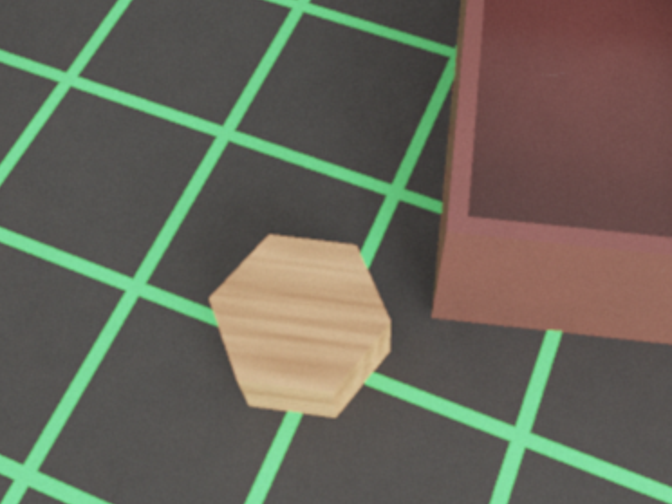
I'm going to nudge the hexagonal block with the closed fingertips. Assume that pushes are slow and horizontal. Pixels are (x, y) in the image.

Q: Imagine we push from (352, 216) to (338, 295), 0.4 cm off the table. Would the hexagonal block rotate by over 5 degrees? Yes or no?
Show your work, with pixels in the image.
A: In the image, it goes mostly down.
The center of mass is at (302, 326). Projected to the push's height, it's at (304, 334).
The push's line passes right of the center of mass.
Pushing down, right of the center of mass, turns it clockwise.
Answer: Yes
